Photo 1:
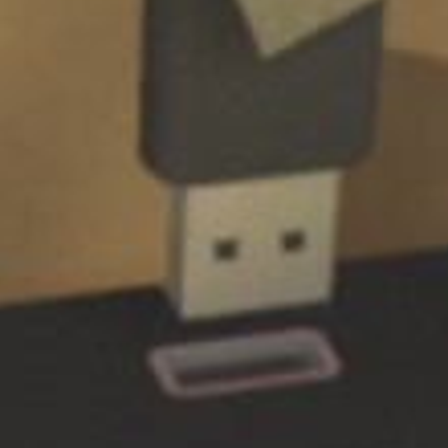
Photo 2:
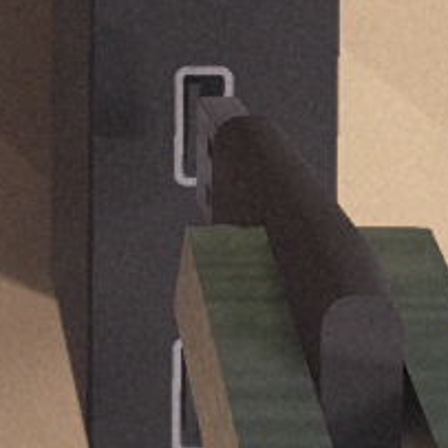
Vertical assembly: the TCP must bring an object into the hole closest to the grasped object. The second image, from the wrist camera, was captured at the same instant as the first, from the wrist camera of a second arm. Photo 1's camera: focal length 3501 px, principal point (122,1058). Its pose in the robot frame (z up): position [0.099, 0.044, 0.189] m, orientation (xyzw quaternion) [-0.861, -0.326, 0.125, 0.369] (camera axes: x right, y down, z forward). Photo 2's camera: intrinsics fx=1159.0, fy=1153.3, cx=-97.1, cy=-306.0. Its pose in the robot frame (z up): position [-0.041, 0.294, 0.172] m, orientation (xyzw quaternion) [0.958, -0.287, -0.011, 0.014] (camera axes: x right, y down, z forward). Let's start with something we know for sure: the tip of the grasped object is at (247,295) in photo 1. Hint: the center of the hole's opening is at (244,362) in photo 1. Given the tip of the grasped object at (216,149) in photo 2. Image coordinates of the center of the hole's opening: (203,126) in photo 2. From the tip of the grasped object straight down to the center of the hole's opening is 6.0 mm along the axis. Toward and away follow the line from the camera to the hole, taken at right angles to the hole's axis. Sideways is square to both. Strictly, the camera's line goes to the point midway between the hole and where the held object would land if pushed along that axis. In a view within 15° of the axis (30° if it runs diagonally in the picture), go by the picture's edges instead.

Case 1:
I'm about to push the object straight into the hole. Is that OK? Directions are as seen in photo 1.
Yes. It's lined up and straight, so slide it straight in.
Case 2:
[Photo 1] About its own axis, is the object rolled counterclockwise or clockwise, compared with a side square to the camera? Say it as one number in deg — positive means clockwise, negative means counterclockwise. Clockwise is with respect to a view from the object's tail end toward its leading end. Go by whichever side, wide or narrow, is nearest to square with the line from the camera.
-19
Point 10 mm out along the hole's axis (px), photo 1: (251,250)
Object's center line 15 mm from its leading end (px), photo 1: (257,119)
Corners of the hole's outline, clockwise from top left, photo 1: (160,356), (310,336), (329,369), (178,389)
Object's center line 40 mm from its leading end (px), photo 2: (349,370)
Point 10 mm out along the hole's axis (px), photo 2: (226,163)
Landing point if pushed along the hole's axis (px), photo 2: (203,127)
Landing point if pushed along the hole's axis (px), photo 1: (243,362)
